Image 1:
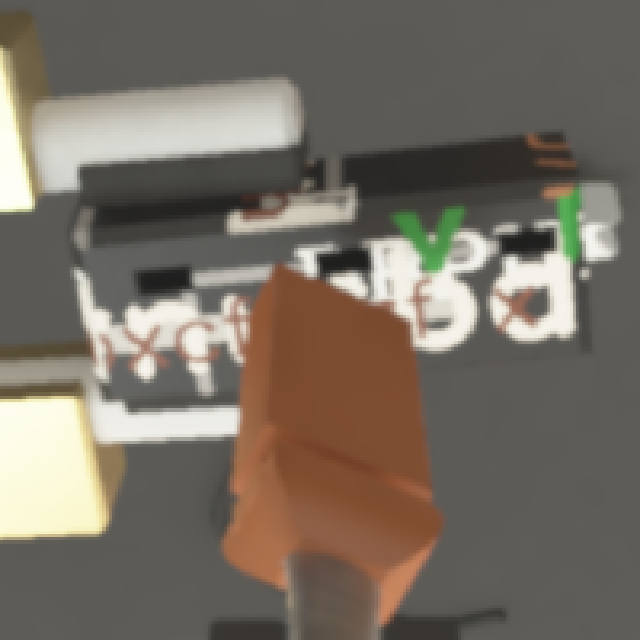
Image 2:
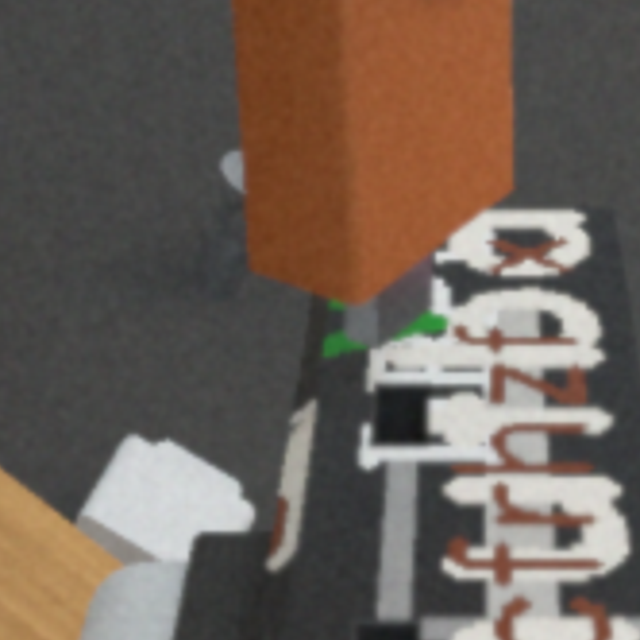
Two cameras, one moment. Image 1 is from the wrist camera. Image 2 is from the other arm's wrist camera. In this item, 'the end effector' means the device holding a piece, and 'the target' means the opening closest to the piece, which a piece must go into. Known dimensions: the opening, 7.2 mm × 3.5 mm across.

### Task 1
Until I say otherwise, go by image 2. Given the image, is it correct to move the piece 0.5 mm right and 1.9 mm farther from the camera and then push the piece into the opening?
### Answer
Not yet. Turn the piece 33° counterclockwise, as seen from its back end. Then make that move, and guide it straight in.
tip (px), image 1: (329, 291)
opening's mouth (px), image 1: (344, 261)
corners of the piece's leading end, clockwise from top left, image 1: (310, 273), (357, 293), (347, 310), (301, 290)
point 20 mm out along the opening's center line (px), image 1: (346, 344)
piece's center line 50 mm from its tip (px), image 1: (332, 558)
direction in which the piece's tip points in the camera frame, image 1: [0.03, -0.33, 0.94]
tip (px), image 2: (390, 323)
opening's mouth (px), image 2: (400, 413)
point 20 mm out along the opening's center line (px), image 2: (393, 141)
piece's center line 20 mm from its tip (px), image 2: (378, 36)
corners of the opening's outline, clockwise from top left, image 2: (377, 383), (427, 383), (425, 446), (372, 446)
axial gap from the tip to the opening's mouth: 8.0 mm
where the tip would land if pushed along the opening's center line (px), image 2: (393, 430)
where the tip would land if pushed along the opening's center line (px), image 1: (329, 260)
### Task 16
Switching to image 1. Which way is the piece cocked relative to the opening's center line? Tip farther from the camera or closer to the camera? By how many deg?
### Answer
farther, 1°
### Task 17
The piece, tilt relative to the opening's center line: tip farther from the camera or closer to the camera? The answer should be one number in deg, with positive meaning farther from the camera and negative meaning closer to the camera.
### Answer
1
